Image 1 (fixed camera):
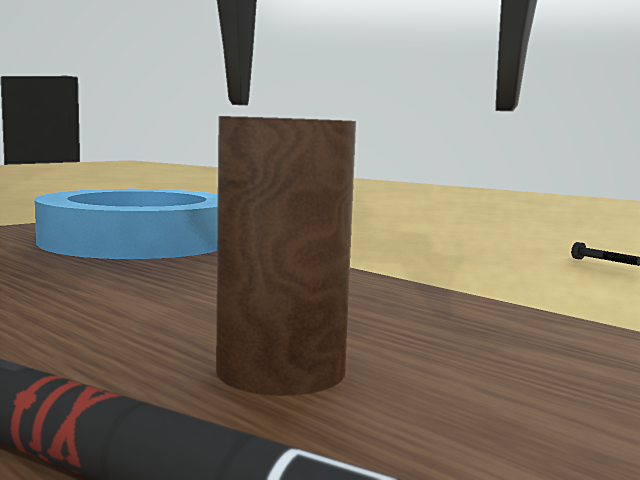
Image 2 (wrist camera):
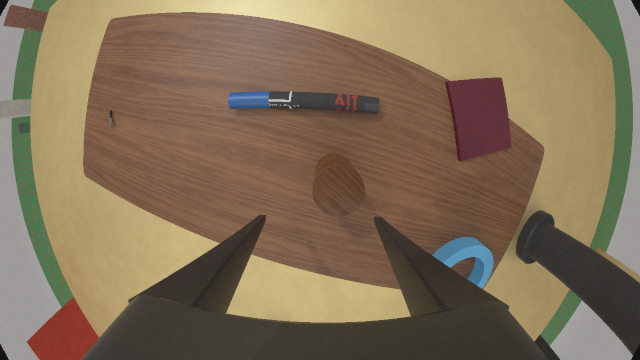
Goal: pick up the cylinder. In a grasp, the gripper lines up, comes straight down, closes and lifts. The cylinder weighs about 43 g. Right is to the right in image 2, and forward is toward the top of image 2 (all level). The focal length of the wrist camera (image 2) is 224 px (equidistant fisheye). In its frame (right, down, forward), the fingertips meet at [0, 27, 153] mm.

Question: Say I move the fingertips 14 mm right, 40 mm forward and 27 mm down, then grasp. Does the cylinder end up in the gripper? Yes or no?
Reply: No

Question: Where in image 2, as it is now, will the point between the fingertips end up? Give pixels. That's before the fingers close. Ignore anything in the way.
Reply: [338, 155]

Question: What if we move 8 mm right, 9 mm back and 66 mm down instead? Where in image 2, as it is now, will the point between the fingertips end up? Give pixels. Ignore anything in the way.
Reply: [328, 199]

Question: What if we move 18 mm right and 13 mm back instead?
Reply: [345, 235]

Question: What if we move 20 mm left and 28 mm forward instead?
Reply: [290, 178]
